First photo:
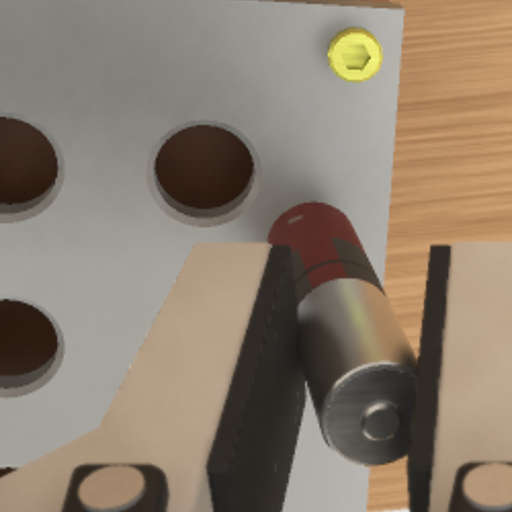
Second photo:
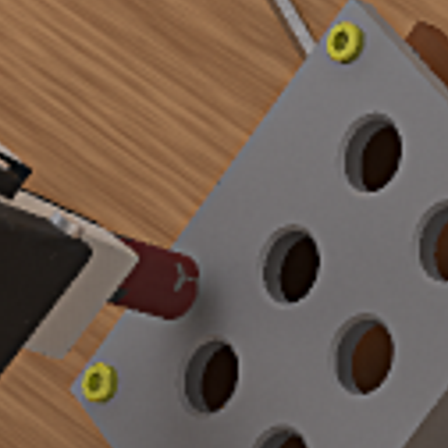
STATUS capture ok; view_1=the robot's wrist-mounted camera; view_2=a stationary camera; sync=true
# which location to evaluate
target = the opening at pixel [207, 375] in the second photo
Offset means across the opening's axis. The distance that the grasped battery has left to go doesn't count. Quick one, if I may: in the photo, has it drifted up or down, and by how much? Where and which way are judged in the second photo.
Up, 12.3 mm
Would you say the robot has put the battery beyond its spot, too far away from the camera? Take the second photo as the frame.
Yes
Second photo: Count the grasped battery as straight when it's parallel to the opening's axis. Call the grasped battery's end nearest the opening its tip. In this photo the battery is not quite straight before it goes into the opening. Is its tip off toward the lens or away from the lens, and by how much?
Toward the lens, 3°
